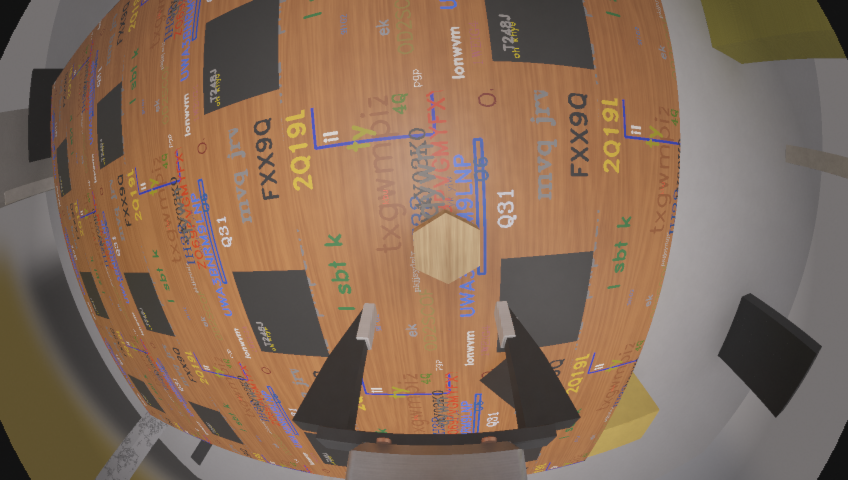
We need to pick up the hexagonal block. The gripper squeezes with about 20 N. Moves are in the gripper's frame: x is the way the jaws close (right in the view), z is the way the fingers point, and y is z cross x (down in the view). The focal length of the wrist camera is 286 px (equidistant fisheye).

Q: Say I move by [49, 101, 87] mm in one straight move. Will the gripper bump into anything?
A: Yes

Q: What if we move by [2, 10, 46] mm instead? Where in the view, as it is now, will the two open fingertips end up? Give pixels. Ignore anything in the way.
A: [391, 268] and [483, 266]

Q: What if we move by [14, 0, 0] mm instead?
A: [403, 309] and [520, 306]

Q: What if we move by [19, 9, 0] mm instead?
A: [414, 321] and [526, 317]

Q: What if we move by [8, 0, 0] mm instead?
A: [391, 309] and [509, 306]
